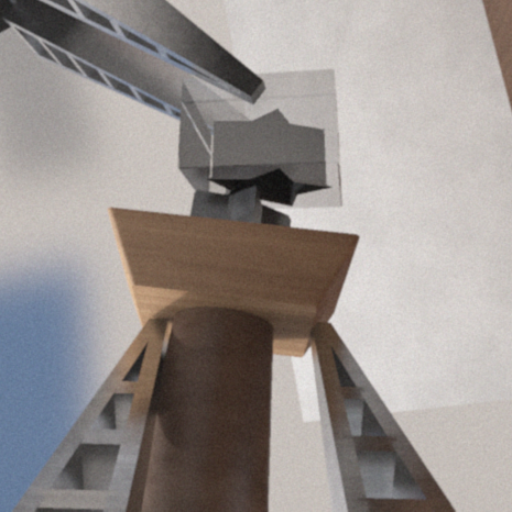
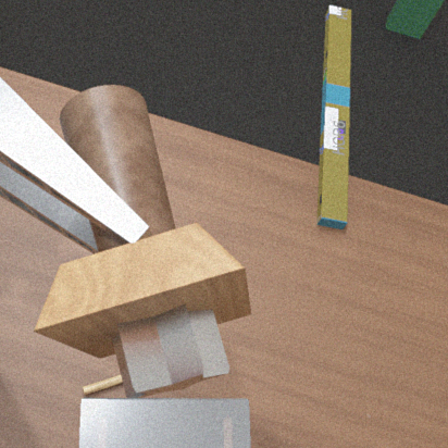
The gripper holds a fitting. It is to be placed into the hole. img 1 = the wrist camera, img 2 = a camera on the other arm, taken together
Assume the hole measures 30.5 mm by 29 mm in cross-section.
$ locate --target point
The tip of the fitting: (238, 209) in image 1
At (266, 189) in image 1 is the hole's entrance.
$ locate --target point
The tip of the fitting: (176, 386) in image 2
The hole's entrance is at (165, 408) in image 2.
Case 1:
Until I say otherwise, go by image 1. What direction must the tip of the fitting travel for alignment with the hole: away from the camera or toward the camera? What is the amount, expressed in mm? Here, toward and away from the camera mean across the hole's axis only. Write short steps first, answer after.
Image 1: tip at (238, 209), hole at (266, 189)
Image 2: tip at (176, 386), hole at (165, 408)
Let g be the gap along the axis, d the offset away from image 1's camera, and s the offset to the right in image 1
s ≈ -7.4 mm
In image 1 it looks 5.5 mm out along the axis: 0.95 g + 0.31 d + 0.01 s = 5.5
In image 2 it looks 2.8 mm across the axis (right is positive): 0.99 d + 0.15 s = 2.8
Solving: g = 4.6 mm, d = 3.9 mm
Final answer: Toward, 3.9 mm
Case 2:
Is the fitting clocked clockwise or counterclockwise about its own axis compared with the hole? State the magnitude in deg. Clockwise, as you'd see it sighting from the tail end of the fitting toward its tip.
Clockwise, 10°
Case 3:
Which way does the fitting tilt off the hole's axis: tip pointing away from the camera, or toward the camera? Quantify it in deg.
Away, 15°
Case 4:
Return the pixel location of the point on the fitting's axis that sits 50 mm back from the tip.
(213, 403)
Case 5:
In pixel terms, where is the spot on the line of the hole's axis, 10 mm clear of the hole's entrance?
(266, 226)
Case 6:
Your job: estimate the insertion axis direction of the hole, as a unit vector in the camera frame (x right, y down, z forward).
[0.02, -0.91, 0.41]
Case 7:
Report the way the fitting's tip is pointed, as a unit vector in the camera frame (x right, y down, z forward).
[0.12, -0.77, 0.62]
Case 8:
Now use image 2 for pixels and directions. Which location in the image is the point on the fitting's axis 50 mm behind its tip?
(127, 202)
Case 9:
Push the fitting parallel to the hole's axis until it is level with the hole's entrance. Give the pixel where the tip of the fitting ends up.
(176, 404)
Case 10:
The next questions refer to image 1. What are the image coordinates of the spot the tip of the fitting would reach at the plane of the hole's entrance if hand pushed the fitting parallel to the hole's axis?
(238, 193)
